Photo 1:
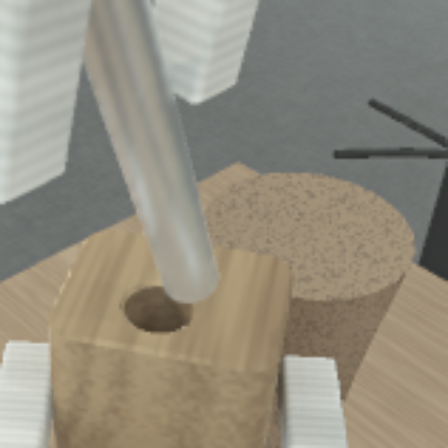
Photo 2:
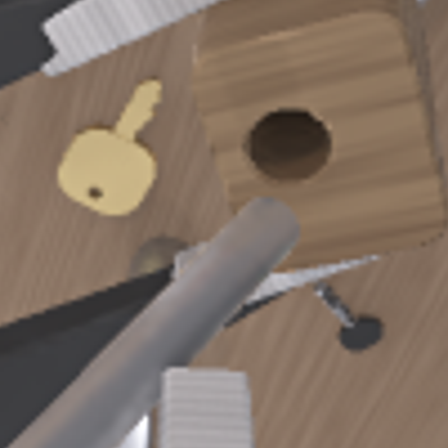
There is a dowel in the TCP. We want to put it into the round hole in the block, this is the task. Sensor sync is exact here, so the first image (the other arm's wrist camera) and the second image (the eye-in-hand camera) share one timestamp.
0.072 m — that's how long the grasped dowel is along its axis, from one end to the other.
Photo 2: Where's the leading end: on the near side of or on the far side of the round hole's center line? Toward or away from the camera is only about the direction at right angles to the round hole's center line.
Far side
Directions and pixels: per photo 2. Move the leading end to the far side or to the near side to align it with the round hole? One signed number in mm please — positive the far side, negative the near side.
-6.0
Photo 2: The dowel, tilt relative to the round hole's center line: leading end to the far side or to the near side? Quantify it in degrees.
2° to the far side
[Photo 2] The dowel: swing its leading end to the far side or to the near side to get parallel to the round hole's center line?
Near side
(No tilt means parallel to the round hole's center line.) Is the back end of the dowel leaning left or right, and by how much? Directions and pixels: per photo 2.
Left, 23°
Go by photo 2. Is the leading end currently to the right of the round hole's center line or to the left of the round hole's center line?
Left
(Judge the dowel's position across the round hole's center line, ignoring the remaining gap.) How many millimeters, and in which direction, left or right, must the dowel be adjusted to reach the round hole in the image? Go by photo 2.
2.0 mm, right
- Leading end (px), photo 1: (190, 278)
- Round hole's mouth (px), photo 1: (159, 306)
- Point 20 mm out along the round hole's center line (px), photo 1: (164, 198)
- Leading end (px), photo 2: (270, 225)
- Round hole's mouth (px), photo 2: (289, 148)
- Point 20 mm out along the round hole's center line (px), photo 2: (286, 230)
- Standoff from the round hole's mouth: 9.6 mm
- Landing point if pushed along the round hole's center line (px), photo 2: (272, 187)
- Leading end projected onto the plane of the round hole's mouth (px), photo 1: (187, 327)
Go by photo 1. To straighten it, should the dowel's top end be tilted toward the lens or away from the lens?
Away from the lens, 20 degrees.
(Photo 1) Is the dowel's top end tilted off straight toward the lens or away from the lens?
Toward the lens, 20 degrees.
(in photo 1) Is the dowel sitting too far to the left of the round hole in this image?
No
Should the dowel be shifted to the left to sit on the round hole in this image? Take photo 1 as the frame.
Yes
